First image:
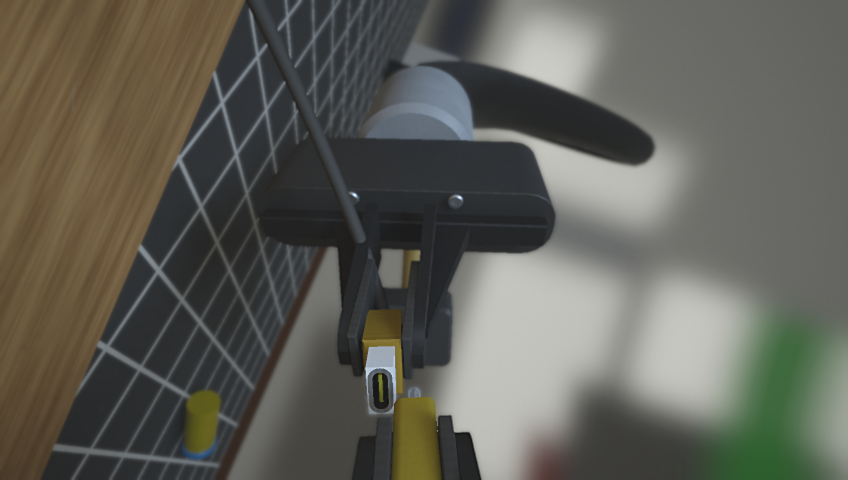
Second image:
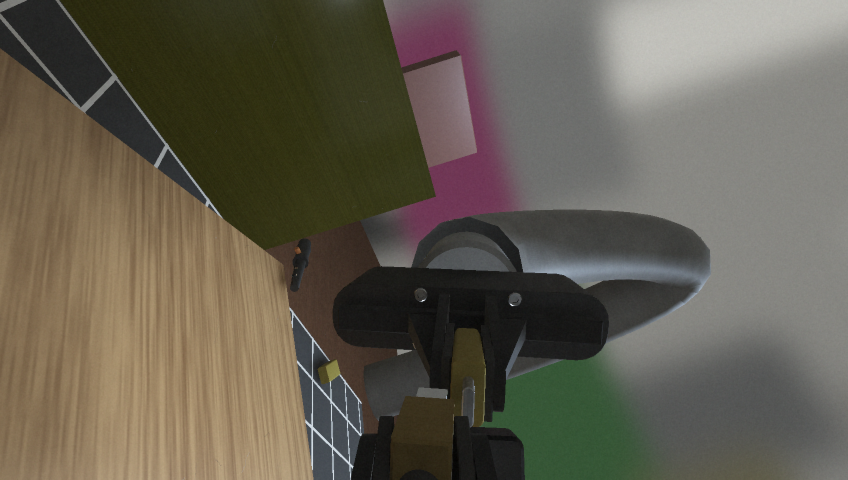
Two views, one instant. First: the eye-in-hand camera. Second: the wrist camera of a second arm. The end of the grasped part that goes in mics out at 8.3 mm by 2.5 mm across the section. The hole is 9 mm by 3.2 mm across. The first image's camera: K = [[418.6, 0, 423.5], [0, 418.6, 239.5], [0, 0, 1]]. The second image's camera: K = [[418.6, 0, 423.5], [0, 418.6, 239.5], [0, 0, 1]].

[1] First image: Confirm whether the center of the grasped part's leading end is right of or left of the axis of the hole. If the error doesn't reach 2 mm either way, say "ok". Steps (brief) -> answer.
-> Tip at (414, 403), hole at (380, 391)
Gap along the axis ≈ 2.7 mm
Pushed straight in, it lands at (414, 394)
Its miss has a component of 33.9 px right
Scale that way ≈ 4.77 px/mm
Offset = 33.9 / 4.77 = 7.1 mm
=> right
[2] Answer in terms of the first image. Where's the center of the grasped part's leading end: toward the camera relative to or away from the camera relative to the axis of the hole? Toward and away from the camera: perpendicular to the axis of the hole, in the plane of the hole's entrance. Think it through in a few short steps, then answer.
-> Tip at (414, 403), hole at (380, 391)
Gap along the axis ≈ 2.7 mm
Pushed straight in, it lands at (414, 394)
Its miss has a component of 3.2 px away from the camera
Scale that way ≈ 4.07 px/mm
Offset = 3.2 / 4.07 = 0.8 mm
=> away
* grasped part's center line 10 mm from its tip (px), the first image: (415, 439)
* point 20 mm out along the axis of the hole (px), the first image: (373, 468)
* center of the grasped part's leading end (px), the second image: (468, 408)
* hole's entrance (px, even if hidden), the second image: (432, 417)
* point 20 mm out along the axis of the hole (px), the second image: (438, 381)
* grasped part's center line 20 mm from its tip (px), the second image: (467, 374)
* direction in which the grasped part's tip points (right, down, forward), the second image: [-0.09, 0.01, -1.00]
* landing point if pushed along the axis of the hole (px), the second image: (468, 413)
